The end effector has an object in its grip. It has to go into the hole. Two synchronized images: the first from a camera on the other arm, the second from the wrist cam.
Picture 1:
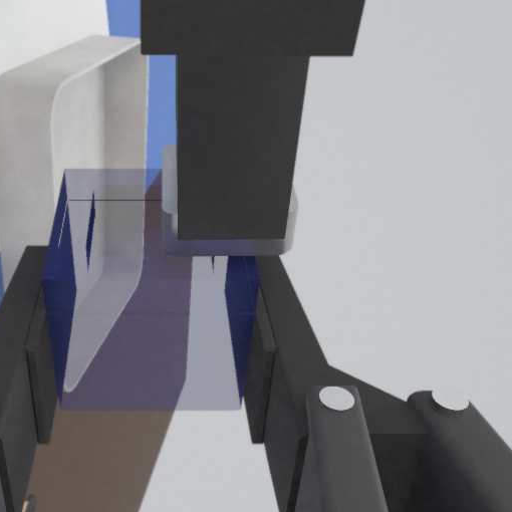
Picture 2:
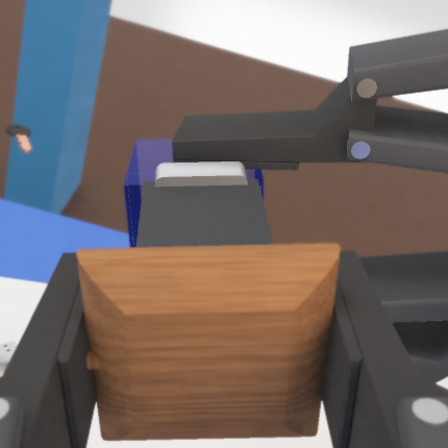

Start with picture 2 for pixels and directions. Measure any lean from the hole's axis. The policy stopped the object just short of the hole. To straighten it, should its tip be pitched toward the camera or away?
Its tip should be pitched away from the camera.
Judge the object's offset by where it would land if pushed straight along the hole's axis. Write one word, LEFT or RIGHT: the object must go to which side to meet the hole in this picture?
LEFT
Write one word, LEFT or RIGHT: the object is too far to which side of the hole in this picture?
RIGHT
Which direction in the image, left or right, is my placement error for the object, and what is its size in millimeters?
Right, 1.0 mm
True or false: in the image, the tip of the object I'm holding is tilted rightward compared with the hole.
False
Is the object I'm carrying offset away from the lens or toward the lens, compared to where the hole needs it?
It's offset toward the lens.
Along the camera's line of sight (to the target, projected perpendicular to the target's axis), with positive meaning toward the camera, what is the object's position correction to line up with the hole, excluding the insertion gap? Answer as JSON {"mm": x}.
{"mm": -13.2}
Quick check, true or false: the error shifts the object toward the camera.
True
